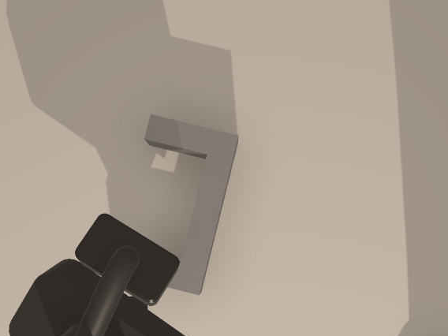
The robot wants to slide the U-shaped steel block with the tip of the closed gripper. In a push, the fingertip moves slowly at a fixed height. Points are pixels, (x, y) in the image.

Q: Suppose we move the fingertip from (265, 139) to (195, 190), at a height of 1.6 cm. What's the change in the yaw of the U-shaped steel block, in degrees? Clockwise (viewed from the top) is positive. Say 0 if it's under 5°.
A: -24
